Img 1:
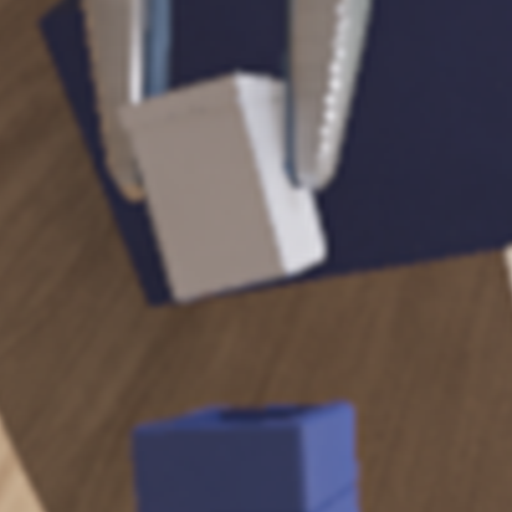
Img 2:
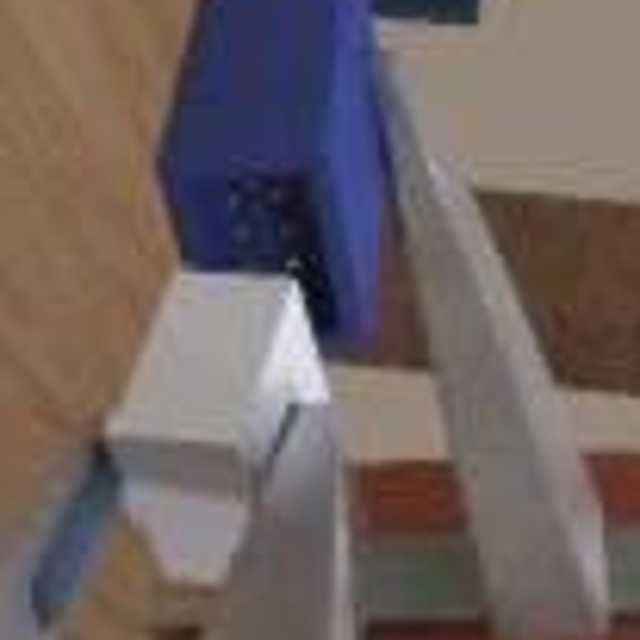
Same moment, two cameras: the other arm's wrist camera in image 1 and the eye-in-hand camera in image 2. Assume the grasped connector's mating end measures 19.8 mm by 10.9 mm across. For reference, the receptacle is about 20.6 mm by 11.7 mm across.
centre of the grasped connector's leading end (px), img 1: [255, 277]
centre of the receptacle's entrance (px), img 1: [248, 414]
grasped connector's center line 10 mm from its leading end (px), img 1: [228, 178]
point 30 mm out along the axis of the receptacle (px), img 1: [230, 106]
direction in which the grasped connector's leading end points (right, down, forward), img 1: [0.24, 0.95, 0.19]
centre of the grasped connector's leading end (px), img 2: [259, 345]
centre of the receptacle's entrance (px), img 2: [265, 259]
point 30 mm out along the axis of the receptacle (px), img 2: [226, 498]
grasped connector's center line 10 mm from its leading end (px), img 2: [227, 436]
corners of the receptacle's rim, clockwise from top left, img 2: [184, 179], [308, 170], [342, 333], [226, 340]
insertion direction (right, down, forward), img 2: [0.06, -0.64, 0.77]
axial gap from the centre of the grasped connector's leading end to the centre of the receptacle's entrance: 0.0134 m
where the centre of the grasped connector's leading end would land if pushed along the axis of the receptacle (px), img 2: [275, 247]
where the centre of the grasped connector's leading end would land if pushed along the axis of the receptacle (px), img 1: [263, 412]
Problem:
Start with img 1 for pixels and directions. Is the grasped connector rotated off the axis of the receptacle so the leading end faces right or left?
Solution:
right
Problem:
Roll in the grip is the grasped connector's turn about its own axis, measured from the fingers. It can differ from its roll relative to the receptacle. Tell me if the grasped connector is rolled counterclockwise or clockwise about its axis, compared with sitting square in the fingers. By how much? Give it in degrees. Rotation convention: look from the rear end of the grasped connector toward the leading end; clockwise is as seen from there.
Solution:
1° counterclockwise
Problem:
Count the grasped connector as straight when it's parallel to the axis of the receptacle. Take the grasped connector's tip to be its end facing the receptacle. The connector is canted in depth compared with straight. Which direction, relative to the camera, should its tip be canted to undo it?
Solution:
Toward the camera
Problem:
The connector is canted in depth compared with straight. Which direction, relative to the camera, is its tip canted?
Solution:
Away from the camera
